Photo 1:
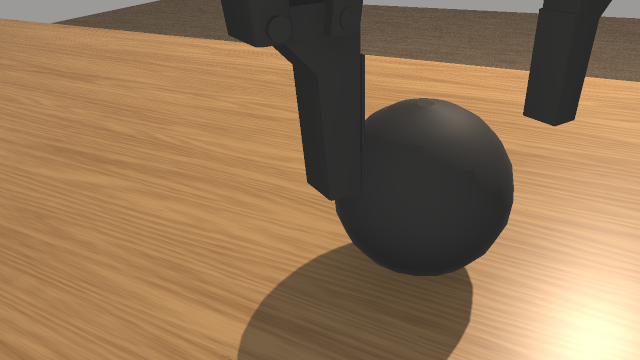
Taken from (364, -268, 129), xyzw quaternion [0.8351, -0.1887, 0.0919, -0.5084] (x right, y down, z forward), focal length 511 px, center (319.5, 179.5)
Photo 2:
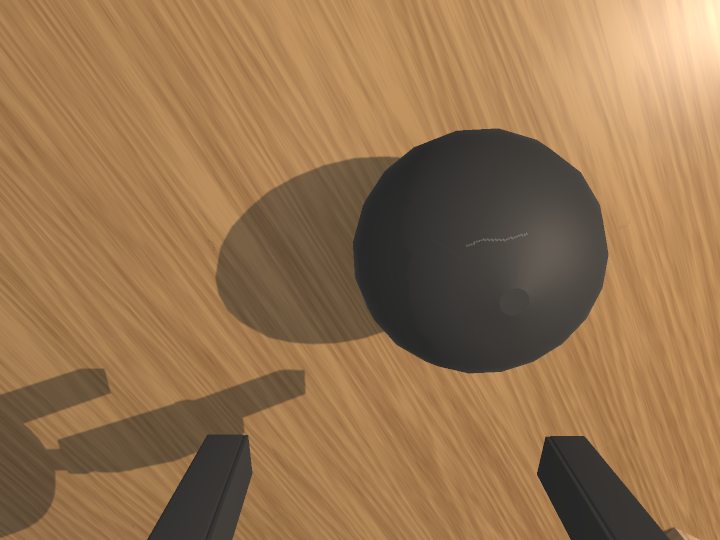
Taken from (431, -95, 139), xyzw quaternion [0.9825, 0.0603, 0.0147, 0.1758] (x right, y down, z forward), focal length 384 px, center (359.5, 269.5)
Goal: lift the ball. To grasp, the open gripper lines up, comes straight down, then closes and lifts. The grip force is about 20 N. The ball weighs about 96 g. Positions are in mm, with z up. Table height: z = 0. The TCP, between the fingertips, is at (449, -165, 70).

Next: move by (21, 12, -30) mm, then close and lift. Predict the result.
It slips out as the fingers close.
